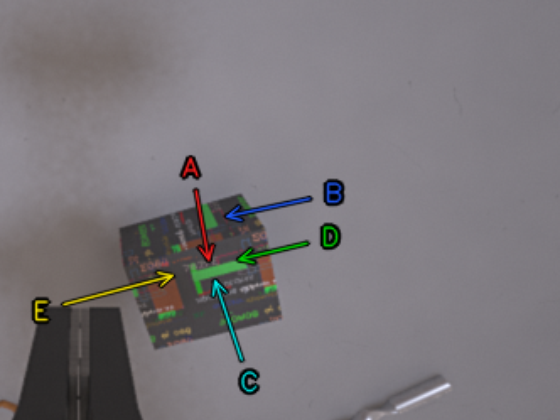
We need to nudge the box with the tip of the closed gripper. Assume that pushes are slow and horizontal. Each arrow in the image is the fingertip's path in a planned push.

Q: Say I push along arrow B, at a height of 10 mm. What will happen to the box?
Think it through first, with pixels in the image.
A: The push goes from [309, 198] to [227, 216].
In the image, it goes mostly left.
The center of mass is at [197, 272]. Projected to the push's height, it's at [194, 264].
The push's line passes above the center of mass.
Pushing left, above the center of mass, turns it counterclockwise.
Answer: It slides, and turns counterclockwise by about 20° (seen from above).
